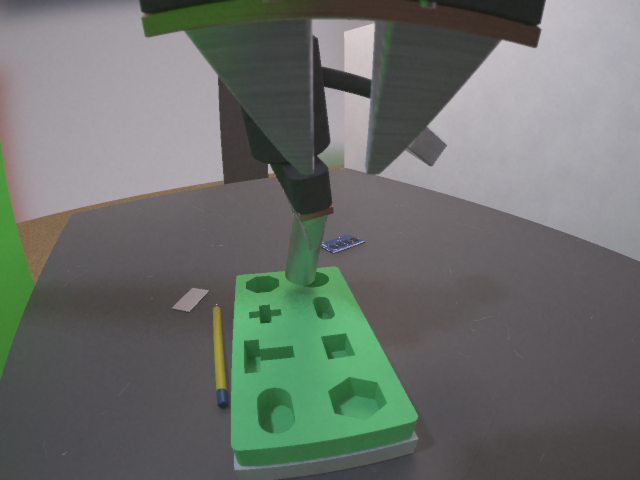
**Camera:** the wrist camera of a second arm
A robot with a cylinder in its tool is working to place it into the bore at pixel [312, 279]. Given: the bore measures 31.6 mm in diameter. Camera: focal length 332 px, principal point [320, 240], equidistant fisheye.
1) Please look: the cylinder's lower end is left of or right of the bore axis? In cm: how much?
Left, 1.21 cm

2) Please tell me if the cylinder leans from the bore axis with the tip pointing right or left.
Left

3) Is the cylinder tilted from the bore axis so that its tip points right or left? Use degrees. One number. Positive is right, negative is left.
-10

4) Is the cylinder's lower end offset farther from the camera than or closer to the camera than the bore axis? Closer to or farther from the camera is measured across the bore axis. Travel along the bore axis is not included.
Closer

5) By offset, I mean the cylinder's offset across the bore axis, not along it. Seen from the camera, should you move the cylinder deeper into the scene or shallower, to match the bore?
Deeper

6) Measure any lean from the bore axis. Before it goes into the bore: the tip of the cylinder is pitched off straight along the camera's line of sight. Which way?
Away from the lens

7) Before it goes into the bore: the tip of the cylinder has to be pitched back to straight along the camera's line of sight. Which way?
Toward the lens

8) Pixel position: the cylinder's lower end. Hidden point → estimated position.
[299, 275]

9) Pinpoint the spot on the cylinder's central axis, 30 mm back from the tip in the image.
[304, 248]

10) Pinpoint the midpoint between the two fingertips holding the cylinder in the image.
[307, 238]

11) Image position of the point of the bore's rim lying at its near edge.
[313, 287]

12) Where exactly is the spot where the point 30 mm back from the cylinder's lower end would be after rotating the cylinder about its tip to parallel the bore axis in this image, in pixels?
[298, 245]

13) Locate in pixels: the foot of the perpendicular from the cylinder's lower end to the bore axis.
[312, 266]

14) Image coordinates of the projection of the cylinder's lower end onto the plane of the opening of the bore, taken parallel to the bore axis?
[300, 289]
